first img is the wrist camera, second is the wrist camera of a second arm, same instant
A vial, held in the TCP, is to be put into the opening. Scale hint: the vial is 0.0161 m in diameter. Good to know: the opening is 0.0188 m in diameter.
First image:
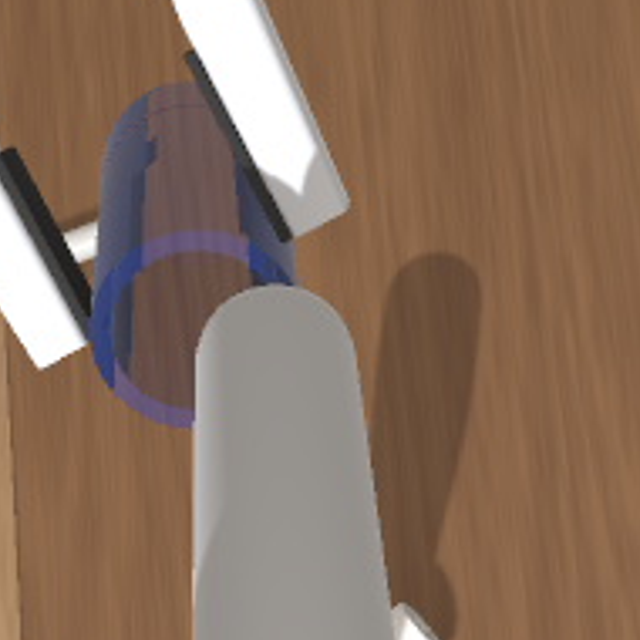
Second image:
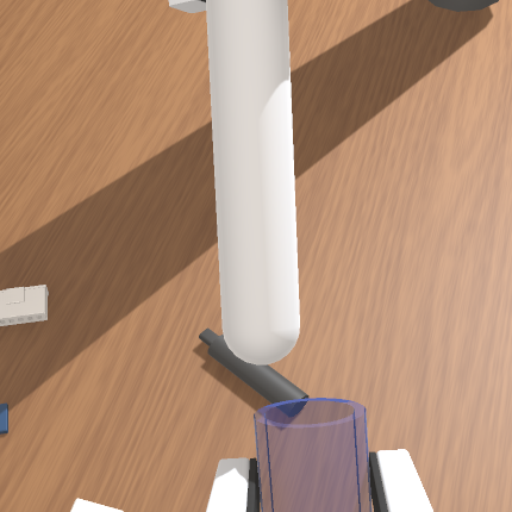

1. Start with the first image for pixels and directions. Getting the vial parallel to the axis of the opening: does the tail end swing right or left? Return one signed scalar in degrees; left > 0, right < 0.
-1

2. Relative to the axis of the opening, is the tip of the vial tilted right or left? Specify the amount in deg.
1 deg right
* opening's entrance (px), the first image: (196, 331)
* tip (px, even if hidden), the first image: (273, 332)
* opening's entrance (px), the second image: (309, 411)
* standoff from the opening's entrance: 0.0109 m
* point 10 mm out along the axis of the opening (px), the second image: (305, 365)
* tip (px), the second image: (262, 363)
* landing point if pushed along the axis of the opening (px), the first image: (269, 294)
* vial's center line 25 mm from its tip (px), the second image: (257, 243)
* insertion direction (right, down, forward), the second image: [0.09, 0.99, 0.14]
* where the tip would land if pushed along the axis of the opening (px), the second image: (266, 414)

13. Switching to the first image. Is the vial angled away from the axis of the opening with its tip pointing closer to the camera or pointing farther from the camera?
closer

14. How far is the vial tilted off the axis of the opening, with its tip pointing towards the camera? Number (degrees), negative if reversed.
2
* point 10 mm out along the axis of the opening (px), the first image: (197, 366)
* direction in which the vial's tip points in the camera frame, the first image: [0.05, -0.42, 0.90]

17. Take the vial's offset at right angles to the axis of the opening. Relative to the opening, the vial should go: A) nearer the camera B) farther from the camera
B

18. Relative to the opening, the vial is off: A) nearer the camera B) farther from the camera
A

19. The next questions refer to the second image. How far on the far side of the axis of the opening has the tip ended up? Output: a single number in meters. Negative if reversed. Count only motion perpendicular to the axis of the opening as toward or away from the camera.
0.0003

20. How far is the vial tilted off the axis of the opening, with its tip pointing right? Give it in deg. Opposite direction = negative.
-2

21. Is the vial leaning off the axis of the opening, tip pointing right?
no
